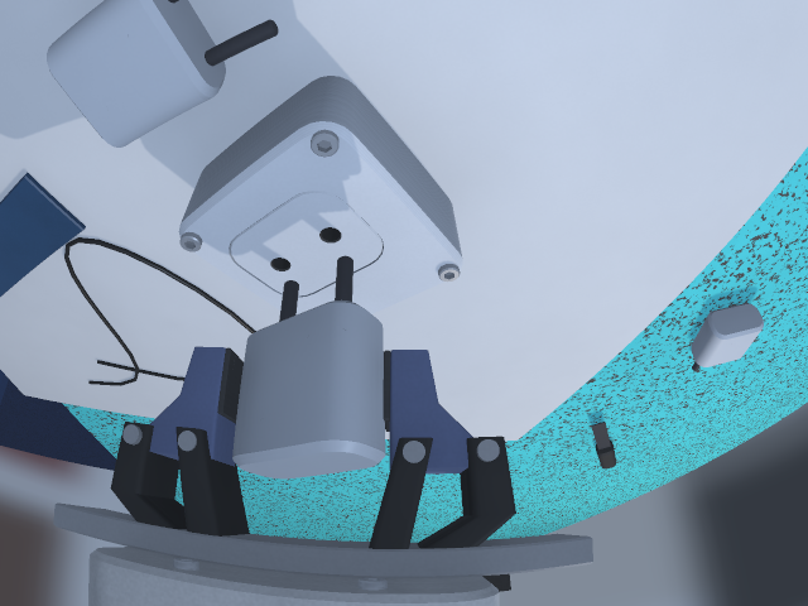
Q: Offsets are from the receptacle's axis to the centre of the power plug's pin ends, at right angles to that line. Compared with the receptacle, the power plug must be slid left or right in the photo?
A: Left
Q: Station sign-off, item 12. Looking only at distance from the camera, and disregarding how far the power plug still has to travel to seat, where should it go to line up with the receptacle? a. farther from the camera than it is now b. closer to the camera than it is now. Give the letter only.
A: b
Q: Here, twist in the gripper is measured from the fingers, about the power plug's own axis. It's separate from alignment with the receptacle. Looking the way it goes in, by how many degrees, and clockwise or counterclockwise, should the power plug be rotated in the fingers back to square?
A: It should be rotated 30° clockwise back to square.
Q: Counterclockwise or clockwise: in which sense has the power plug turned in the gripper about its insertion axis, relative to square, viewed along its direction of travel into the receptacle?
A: Counterclockwise
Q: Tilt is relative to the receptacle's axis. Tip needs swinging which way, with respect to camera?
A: Away from the camera.
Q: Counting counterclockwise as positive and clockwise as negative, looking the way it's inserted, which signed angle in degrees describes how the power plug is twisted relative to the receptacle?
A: -3°
